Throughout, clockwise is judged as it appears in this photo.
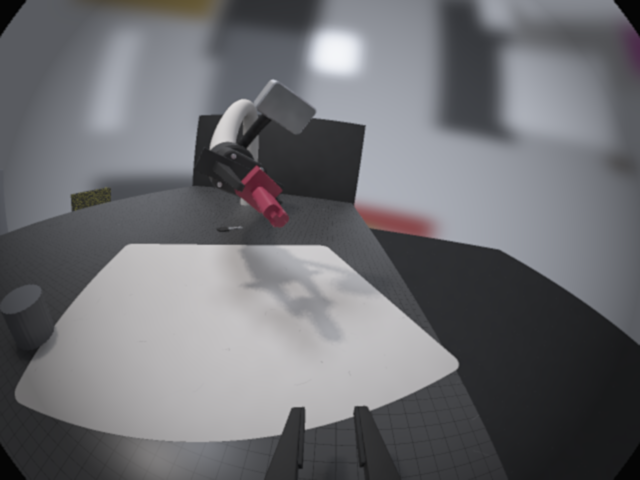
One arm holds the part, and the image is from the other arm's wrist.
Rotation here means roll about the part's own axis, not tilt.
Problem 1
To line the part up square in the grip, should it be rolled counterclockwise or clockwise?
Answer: Counterclockwise
